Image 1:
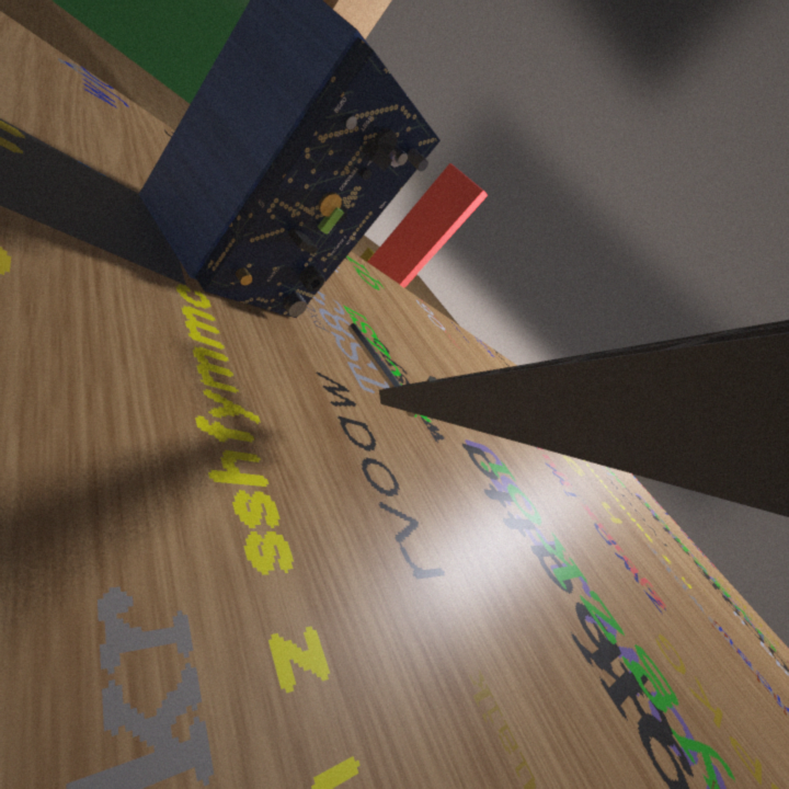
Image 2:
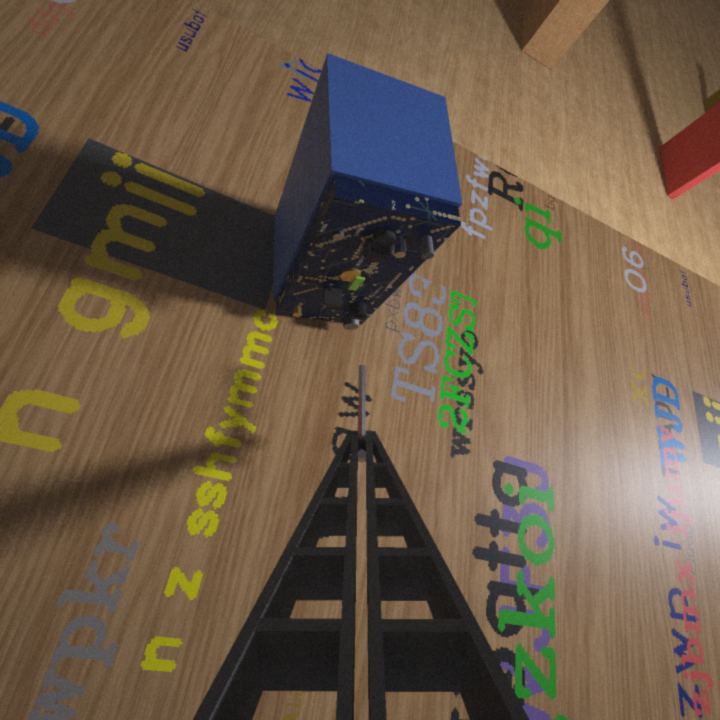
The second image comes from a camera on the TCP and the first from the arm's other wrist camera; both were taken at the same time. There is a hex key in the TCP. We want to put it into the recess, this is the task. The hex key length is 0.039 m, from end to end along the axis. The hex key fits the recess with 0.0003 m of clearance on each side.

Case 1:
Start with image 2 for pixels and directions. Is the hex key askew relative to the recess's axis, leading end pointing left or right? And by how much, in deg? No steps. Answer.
Right, 3.2°
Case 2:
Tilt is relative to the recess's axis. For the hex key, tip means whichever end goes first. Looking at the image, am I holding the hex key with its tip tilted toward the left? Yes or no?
No
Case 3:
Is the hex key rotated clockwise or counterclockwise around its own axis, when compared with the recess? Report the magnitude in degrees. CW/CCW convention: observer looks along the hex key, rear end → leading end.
Can't tell exactly from this view: probably between 2.0° counterclockwise and 34.0° counterclockwise. I'd look again from closer, or from another side.
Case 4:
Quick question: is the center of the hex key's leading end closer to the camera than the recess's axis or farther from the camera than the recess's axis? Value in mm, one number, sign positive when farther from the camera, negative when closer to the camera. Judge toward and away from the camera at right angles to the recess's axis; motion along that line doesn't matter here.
-1
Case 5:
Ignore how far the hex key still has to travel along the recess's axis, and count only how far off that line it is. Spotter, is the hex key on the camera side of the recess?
Yes
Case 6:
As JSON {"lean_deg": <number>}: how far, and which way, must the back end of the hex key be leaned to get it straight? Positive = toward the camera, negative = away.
{"lean_deg": -1.7}
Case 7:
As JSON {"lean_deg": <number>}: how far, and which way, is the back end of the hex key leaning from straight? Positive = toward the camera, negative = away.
{"lean_deg": 1.7}
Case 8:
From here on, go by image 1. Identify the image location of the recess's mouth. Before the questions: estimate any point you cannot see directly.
[315, 283]
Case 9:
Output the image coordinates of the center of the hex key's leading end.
[351, 326]
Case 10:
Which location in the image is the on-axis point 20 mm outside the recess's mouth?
[345, 321]
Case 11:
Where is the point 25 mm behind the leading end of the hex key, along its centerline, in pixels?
[390, 379]
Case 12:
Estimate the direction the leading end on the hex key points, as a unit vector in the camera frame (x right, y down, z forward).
[-0.53, -0.73, 0.42]
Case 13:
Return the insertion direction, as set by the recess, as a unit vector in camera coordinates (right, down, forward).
[-0.56, -0.74, 0.36]
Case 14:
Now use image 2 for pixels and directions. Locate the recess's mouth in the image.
[358, 316]
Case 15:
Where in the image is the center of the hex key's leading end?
[362, 365]
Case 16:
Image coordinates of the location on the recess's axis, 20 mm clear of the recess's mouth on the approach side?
[360, 359]
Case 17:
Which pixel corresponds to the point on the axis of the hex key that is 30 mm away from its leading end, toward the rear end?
[361, 438]
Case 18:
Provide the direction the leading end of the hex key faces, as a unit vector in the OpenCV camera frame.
[0.00, -0.94, 0.34]
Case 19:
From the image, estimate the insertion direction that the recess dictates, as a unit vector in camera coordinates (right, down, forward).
[-0.05, -0.95, 0.31]
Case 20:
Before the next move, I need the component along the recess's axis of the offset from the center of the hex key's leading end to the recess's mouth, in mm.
23 mm
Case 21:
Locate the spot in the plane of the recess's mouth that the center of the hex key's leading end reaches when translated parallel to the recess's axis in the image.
[359, 315]
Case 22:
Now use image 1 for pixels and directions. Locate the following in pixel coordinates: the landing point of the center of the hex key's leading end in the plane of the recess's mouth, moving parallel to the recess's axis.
[317, 281]
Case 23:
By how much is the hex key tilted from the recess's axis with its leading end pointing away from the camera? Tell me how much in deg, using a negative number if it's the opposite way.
+3.5
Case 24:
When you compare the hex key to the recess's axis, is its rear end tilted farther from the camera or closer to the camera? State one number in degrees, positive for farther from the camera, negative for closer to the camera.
-3.5
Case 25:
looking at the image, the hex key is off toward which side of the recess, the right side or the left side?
the right side
